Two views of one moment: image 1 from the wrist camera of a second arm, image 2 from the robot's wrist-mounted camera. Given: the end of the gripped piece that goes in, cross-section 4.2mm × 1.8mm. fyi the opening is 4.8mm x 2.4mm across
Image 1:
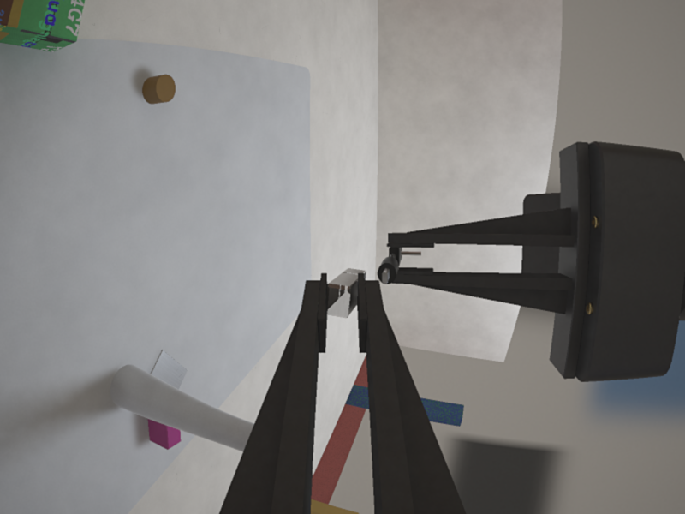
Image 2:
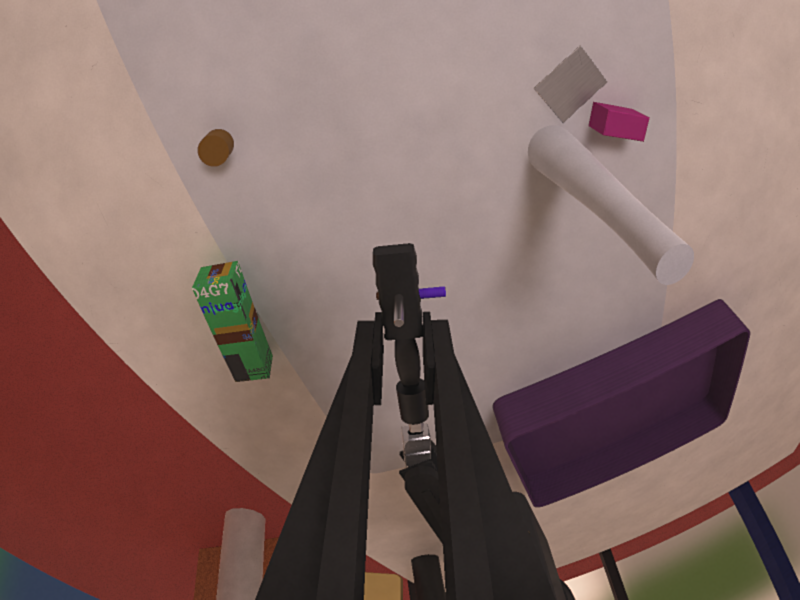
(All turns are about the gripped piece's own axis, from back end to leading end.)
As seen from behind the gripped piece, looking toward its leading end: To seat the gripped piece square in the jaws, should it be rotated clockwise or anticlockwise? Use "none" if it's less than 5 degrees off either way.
none

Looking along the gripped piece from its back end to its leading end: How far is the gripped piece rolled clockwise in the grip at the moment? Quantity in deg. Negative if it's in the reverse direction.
0
